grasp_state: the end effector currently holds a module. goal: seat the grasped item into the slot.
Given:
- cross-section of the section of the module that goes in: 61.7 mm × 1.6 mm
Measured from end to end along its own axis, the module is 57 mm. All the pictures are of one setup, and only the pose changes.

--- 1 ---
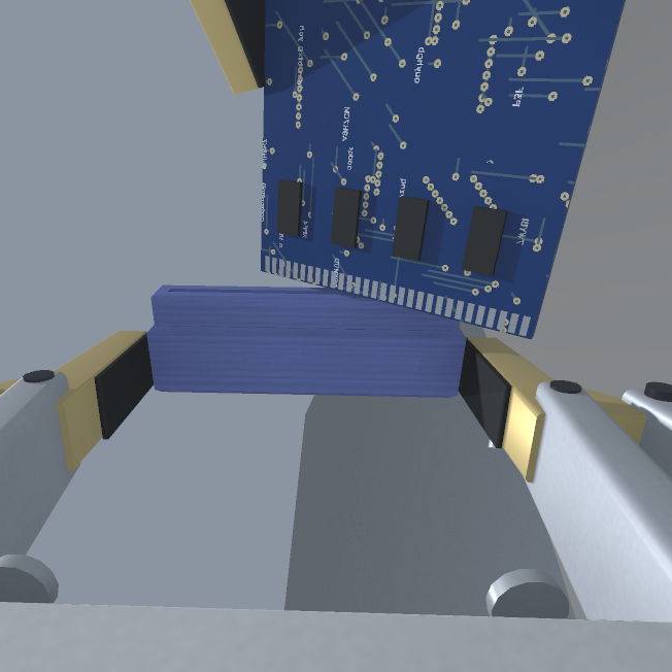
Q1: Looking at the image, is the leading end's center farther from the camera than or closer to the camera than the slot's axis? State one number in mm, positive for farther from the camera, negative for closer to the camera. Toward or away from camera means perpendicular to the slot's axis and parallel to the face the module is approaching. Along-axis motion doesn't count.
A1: -8.2

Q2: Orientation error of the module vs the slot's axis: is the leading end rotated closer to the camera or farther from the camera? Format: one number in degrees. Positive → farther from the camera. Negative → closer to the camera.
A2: 0

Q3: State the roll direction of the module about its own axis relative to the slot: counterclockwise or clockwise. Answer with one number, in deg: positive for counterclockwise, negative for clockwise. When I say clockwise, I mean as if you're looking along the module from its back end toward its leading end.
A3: -33
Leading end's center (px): (378, 299)
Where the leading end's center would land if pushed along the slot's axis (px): (378, 306)
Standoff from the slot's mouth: 1.4 mm

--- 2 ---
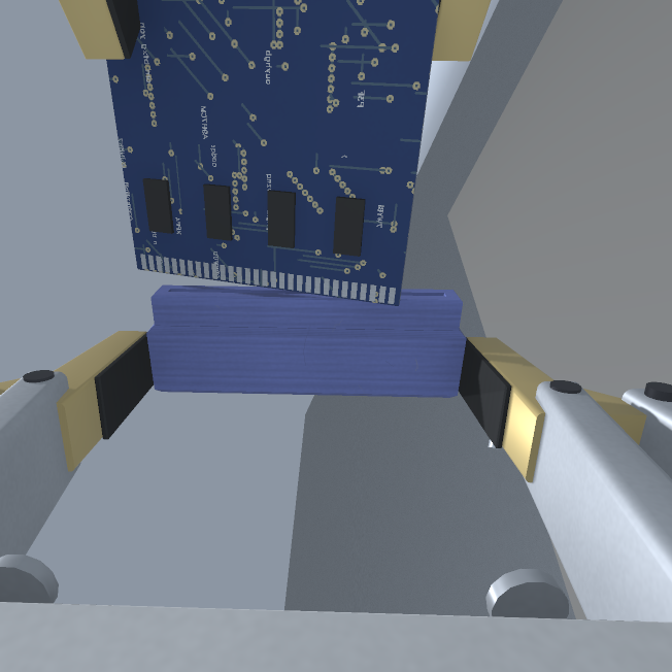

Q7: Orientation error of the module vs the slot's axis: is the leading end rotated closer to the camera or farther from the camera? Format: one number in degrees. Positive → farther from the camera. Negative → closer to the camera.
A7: 5

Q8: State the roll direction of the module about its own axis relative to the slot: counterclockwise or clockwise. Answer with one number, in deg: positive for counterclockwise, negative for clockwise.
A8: -15
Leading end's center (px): (261, 285)
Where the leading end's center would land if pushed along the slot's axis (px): (261, 292)
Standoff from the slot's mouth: 1.6 mm

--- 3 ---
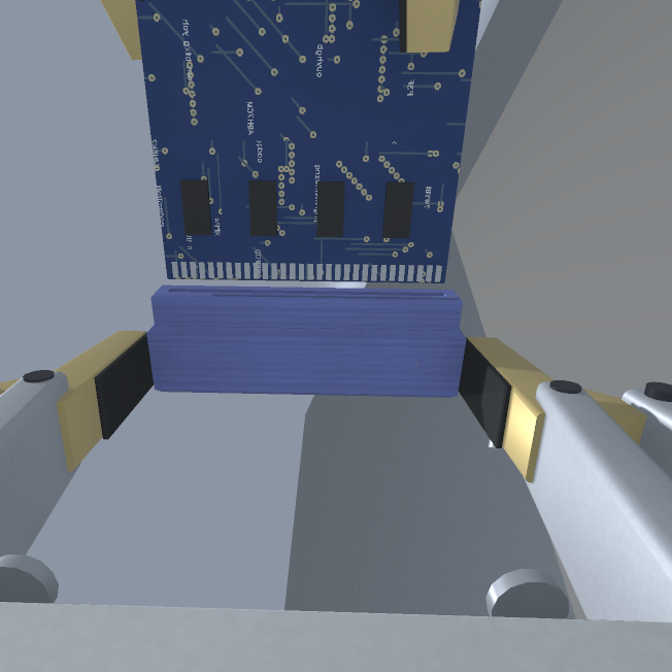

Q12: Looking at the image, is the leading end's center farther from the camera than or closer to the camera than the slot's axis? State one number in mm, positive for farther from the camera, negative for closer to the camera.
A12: 0.2

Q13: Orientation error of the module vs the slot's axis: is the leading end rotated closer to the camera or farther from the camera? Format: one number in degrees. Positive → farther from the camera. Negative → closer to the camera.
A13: 0

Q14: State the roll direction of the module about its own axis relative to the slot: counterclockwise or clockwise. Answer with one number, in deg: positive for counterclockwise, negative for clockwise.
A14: 0
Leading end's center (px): (305, 280)
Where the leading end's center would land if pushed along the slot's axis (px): (305, 292)
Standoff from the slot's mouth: 2.7 mm

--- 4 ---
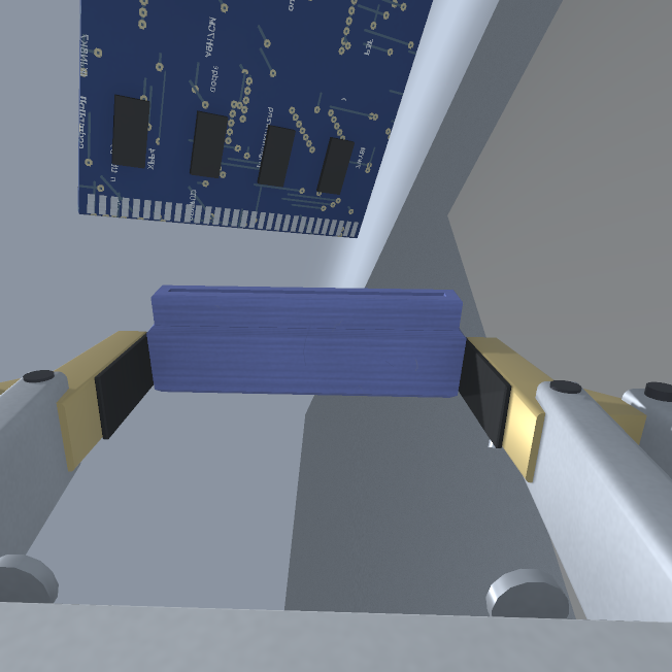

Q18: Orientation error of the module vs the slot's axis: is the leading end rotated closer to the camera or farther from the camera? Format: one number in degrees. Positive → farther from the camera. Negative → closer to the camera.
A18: 8

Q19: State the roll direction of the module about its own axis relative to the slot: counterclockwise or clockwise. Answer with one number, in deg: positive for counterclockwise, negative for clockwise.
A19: 28
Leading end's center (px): (236, 226)
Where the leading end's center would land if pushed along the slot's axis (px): (239, 292)
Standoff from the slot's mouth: 14.4 mm

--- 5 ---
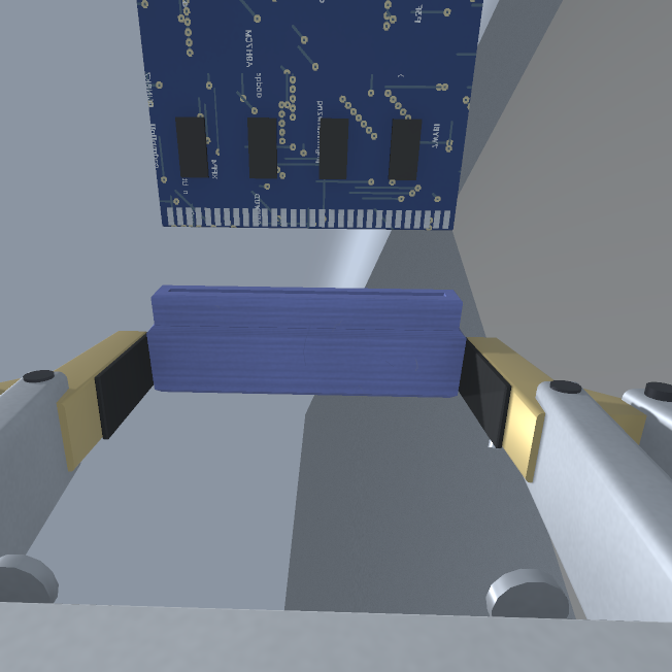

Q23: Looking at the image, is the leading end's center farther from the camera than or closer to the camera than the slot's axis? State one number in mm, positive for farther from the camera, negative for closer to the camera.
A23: 0.0

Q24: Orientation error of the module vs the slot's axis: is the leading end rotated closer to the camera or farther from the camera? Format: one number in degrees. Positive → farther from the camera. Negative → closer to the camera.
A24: 0

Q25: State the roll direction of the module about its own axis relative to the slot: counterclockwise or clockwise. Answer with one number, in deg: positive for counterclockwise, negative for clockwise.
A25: 0
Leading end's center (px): (306, 227)
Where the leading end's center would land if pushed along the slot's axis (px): (306, 292)
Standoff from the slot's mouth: 14.2 mm

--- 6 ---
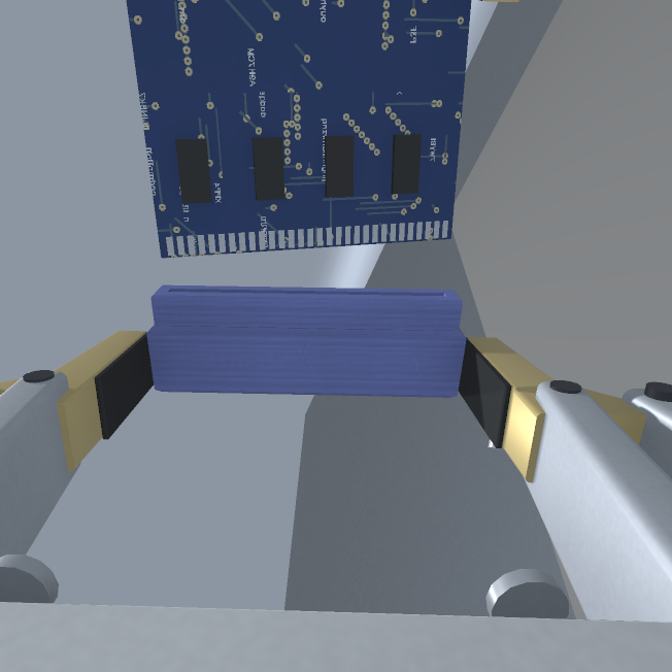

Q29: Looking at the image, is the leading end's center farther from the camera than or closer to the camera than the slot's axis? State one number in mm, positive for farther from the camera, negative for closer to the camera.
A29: -4.4

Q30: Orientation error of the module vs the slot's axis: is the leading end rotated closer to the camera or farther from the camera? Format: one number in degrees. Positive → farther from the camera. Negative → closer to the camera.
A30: -3

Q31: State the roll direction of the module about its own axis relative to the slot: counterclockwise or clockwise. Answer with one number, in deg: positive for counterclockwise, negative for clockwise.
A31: 15
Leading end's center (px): (313, 247)
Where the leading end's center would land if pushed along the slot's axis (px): (312, 298)
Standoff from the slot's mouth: 11.1 mm

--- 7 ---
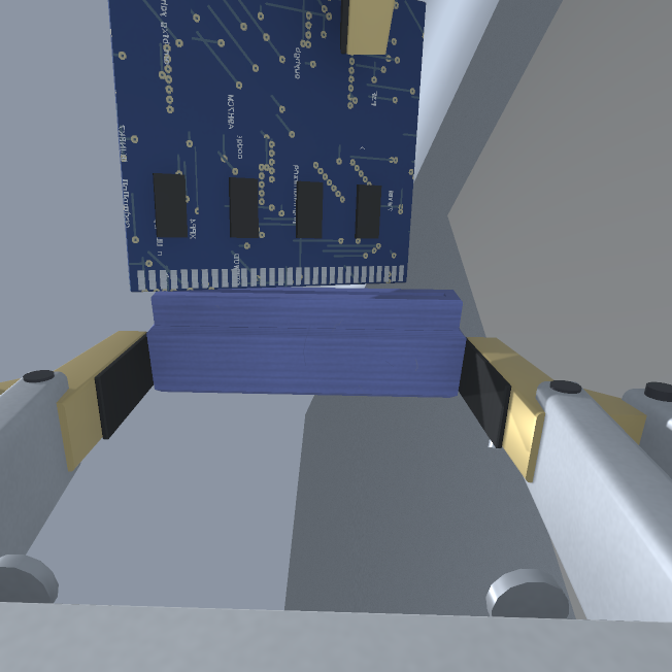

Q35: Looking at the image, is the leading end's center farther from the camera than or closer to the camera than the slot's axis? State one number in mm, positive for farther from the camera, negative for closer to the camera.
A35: -6.4

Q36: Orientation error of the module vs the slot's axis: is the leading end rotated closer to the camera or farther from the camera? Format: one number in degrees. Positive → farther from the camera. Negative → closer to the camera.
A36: -10

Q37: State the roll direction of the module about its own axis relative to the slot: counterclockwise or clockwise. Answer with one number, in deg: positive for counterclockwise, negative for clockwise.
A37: 26
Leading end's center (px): (283, 286)
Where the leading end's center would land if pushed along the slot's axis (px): (283, 301)
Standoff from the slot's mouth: 3.2 mm

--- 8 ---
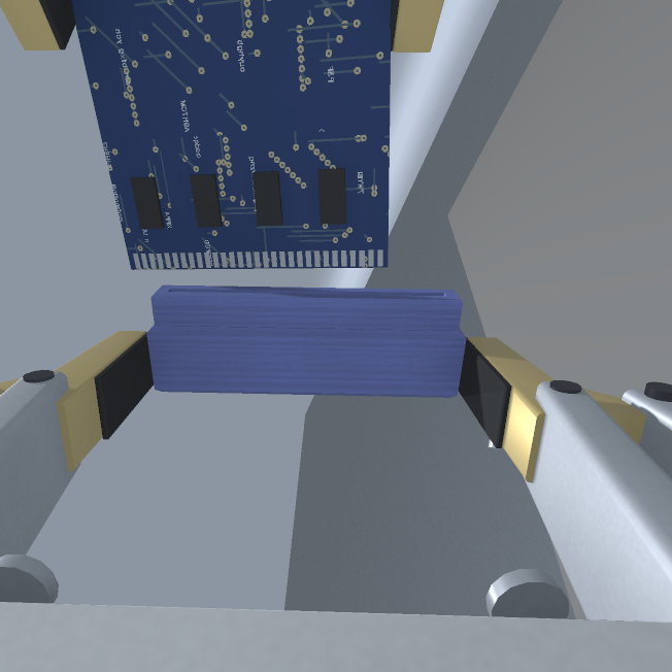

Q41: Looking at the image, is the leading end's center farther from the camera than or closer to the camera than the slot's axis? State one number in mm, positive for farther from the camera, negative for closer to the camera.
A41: 6.9

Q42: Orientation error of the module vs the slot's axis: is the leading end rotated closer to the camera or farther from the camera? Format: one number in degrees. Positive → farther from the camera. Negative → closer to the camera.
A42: 1

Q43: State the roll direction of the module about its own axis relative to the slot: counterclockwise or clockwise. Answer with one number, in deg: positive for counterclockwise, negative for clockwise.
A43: -9
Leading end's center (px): (254, 267)
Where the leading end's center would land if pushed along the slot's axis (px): (254, 283)
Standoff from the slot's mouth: 3.8 mm
